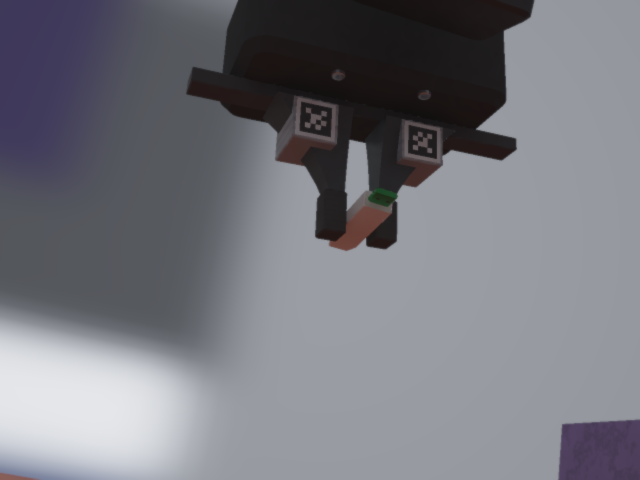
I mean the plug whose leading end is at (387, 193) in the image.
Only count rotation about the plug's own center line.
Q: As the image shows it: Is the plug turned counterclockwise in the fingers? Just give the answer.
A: No
